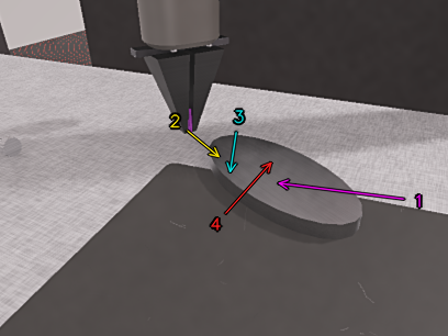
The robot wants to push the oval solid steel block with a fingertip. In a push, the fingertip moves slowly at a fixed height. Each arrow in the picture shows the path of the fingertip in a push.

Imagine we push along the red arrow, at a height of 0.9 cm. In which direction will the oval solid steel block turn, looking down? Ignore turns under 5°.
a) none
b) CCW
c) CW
c
